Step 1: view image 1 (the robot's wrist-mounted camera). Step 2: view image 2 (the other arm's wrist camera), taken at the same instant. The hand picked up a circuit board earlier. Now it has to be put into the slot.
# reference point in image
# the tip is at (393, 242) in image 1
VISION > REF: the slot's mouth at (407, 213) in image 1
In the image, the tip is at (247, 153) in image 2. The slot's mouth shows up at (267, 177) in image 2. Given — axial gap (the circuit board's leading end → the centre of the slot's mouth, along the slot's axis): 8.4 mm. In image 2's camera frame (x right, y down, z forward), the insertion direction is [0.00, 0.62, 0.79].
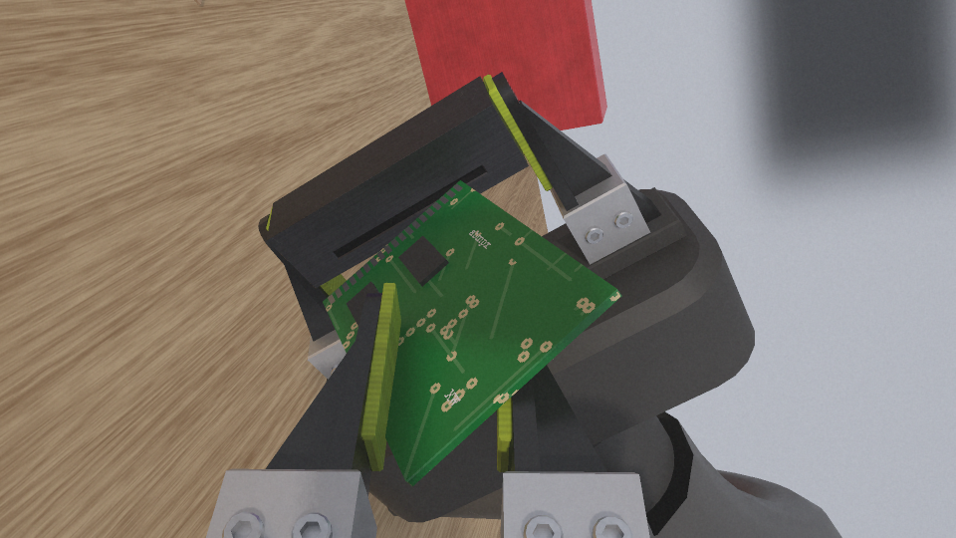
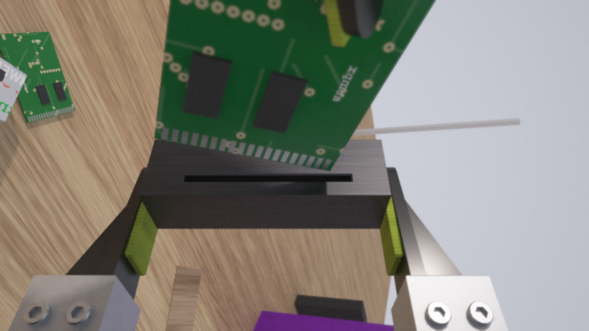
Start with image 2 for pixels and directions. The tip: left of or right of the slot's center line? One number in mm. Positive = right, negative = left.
-4.0
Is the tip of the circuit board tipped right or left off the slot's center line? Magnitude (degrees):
19 degrees left
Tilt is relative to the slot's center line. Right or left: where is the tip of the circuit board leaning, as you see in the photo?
left
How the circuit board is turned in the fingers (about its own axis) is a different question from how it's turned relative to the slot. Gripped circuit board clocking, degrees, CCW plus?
+36°
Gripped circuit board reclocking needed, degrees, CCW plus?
-36°
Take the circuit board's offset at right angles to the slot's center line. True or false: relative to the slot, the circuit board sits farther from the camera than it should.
True
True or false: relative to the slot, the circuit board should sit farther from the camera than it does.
False
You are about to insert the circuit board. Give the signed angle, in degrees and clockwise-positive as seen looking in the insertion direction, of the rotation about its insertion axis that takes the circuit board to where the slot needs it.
+3°
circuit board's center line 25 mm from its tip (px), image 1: (432, 288)
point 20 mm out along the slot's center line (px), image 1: (415, 266)
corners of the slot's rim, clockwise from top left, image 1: (332, 253), (482, 166), (486, 172), (338, 258)
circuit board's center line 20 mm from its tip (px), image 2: (273, 84)
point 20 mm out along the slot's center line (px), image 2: (262, 118)
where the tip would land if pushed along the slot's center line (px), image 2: (250, 176)
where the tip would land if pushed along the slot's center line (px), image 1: (391, 221)
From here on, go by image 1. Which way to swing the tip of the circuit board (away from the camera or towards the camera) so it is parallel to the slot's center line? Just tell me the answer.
towards
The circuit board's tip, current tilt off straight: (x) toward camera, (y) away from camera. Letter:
y
